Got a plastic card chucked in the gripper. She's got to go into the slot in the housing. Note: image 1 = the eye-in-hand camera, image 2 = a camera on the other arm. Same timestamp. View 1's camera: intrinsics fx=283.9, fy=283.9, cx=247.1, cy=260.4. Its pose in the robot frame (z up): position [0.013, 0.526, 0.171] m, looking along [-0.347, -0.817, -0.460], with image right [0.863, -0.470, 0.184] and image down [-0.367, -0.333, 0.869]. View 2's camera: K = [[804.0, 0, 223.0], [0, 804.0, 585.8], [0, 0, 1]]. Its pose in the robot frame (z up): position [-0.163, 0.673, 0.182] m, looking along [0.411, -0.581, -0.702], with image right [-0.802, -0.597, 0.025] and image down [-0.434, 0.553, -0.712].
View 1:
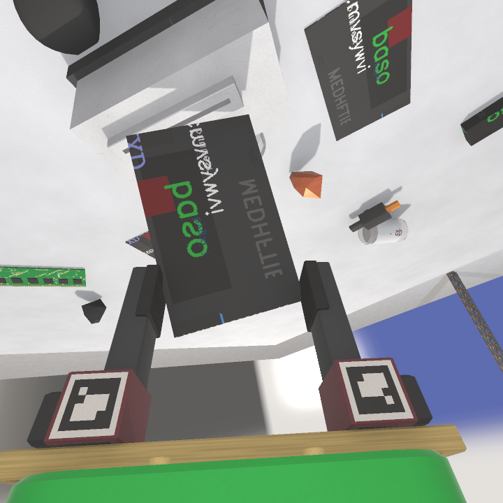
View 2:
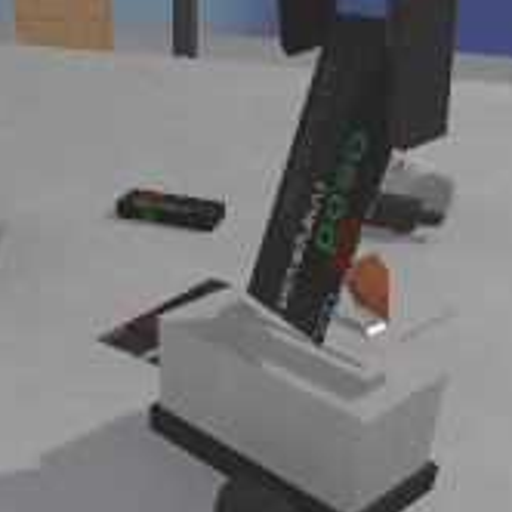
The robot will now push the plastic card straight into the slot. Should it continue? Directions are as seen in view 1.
Not yet. Tilt the plastic card's back end 7° left and 20° toward the camera, pivoting on its leading end. Turn it 23° counterclockwise, as seen from its back end. Move the plastic card 6.7 mm left and 3.9 mm away from the camera. Then guide it straight in.
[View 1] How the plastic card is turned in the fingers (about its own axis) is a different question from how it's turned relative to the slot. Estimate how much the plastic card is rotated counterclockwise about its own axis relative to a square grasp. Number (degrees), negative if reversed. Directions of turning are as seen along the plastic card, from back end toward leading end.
-4
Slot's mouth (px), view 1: (174, 127)
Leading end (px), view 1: (189, 125)
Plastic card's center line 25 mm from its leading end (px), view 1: (203, 177)
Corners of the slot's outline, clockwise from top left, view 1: (122, 150), (228, 98), (230, 102), (125, 153)
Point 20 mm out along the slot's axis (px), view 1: (177, 158)
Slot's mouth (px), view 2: (299, 336)
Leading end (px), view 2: (281, 318)
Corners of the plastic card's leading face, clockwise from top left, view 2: (247, 294), (250, 294), (319, 345), (317, 344)
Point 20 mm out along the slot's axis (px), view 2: (304, 277)
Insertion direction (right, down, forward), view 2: [-0.02, 0.71, 0.70]
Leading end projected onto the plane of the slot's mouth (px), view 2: (280, 329)
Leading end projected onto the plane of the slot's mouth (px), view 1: (188, 119)
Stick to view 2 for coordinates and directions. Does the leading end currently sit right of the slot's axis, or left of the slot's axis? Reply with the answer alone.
Left
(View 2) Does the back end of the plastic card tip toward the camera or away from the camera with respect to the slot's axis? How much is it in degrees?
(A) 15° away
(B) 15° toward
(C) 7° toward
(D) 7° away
A
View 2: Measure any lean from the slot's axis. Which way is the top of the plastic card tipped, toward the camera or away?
away
